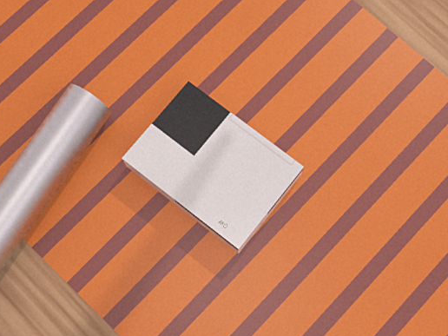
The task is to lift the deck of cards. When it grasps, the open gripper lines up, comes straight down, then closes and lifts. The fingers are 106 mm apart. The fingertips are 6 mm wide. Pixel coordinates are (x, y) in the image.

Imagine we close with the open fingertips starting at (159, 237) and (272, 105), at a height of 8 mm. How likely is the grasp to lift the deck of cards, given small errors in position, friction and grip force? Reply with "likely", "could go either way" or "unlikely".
likely
